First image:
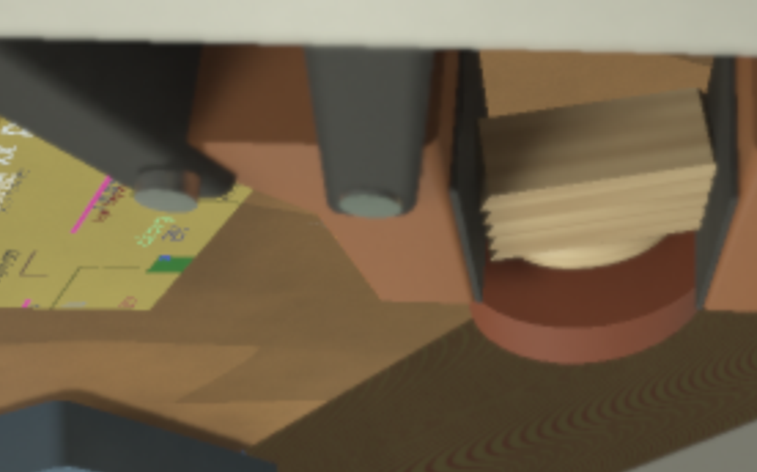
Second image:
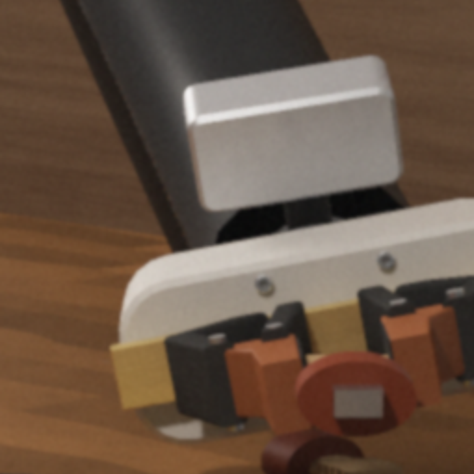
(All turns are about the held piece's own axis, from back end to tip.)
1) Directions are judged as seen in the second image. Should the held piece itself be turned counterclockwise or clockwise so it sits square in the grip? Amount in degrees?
10.8° counterclockwise

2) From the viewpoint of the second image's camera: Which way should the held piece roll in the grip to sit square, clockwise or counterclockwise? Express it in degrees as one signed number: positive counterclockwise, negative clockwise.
10.8

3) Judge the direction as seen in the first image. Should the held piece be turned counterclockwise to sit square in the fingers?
no
